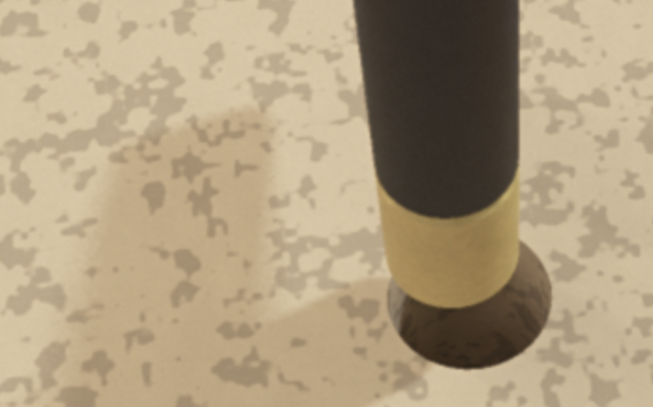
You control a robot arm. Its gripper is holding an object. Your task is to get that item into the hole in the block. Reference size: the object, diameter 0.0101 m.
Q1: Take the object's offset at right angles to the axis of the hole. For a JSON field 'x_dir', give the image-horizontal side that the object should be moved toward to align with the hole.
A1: right
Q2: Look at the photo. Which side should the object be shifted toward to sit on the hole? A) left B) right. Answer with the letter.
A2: B
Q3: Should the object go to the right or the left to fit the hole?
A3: It should go to the right.
